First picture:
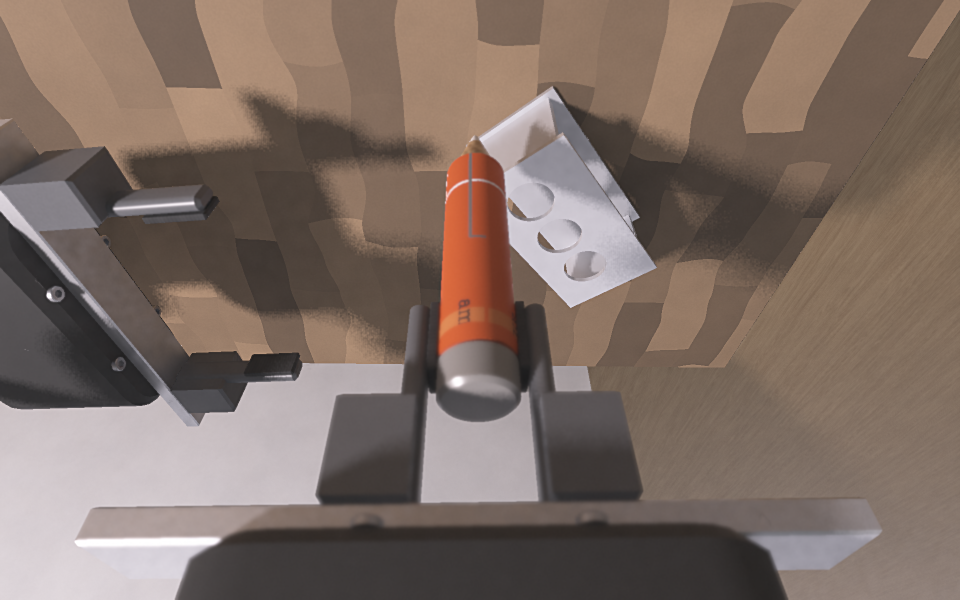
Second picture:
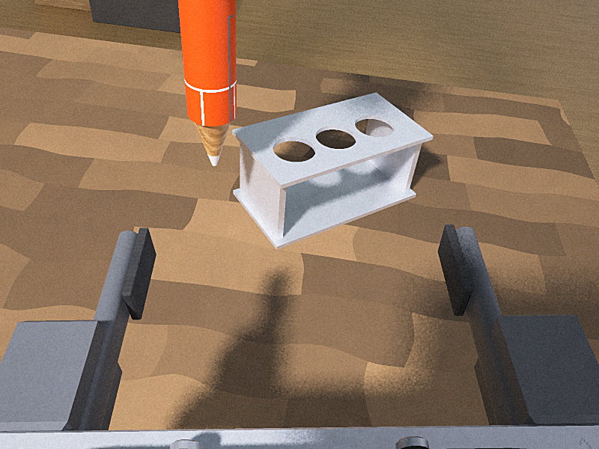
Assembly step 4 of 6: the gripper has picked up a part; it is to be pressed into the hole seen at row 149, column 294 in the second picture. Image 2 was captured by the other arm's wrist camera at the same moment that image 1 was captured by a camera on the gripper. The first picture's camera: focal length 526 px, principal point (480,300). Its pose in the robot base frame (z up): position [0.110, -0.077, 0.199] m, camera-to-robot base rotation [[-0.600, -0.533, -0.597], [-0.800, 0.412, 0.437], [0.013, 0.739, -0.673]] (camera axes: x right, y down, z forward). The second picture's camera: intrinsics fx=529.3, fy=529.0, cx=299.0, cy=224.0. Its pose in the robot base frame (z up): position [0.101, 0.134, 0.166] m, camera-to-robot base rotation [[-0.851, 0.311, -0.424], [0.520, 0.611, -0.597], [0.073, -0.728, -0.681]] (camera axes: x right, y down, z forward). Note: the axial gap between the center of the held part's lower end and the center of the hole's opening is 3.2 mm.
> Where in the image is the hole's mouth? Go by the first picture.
(531,202)
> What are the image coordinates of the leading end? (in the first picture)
(475,137)
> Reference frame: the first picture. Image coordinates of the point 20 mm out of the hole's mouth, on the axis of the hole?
(535,237)
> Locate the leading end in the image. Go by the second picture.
(214,164)
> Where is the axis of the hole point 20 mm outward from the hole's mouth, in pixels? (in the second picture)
(297,107)
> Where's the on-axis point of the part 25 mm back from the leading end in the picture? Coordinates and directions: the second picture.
(212,108)
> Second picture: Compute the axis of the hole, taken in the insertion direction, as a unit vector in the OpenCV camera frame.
[-0.07, 0.73, 0.68]
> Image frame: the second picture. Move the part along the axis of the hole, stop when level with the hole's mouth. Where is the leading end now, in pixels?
(214,171)
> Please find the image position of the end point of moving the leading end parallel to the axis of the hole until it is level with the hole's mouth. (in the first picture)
(475,132)
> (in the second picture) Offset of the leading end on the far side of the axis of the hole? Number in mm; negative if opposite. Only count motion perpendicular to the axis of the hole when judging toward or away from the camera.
-16.7
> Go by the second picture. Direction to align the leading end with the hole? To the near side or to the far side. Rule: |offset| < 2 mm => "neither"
far side
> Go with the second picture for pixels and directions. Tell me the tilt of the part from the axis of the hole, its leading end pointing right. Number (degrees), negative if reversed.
0.0
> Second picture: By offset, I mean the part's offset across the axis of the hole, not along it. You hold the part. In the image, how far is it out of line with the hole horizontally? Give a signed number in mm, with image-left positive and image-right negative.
+32.3 mm
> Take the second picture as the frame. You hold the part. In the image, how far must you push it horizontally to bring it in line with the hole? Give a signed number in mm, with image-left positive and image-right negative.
-32.3 mm
